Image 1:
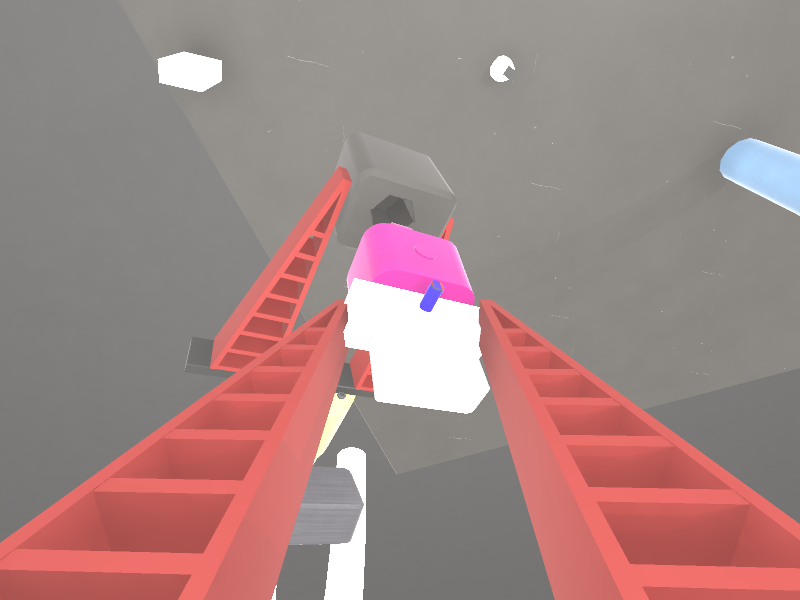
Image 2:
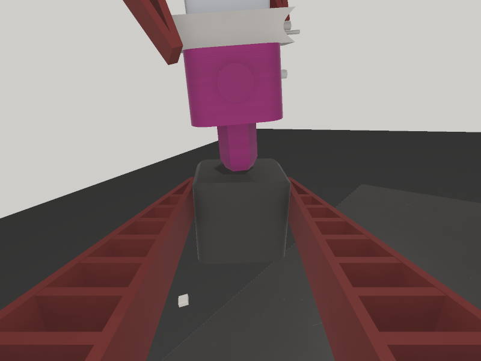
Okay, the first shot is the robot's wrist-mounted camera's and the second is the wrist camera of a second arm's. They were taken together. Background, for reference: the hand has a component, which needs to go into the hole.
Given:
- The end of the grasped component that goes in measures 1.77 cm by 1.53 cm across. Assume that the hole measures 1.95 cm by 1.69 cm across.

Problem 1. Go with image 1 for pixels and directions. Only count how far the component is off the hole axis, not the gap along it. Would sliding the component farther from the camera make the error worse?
Yes

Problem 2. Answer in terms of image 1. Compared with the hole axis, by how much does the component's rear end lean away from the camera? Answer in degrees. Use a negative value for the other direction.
-2.3

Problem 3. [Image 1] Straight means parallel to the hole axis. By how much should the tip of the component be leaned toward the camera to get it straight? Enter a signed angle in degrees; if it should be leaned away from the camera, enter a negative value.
2.3°

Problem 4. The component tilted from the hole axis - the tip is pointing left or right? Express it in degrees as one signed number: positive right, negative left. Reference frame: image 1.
3.8

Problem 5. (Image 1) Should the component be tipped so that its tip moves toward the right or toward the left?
Its tip should move toward the left.

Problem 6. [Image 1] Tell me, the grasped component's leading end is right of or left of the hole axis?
Left

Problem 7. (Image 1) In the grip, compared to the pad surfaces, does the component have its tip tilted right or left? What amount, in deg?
Left, 9.6°

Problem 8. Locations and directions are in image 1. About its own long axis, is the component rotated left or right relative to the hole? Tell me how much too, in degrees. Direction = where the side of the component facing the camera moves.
Left, 0.9°
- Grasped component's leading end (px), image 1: [394, 236]
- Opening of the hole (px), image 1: [393, 216]
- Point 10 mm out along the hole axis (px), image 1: [398, 228]
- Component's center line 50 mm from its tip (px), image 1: [413, 313]
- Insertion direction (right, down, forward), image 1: [-0.21, -0.64, 0.74]
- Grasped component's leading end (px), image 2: [239, 166]
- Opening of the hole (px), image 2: [233, 167]
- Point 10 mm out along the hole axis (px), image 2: [233, 148]
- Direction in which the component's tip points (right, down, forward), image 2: [0.07, 0.91, 0.41]
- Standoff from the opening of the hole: 3.3 mm
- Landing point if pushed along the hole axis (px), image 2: [239, 172]
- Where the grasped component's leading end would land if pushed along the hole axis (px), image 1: [392, 232]

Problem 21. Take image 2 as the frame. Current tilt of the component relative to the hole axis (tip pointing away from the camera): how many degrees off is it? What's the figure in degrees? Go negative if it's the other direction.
1.0

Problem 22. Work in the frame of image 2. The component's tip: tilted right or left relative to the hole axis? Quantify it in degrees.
Right, 4.3°

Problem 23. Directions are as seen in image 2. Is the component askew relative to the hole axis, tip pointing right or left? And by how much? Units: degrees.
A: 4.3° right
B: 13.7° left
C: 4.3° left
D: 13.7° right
A
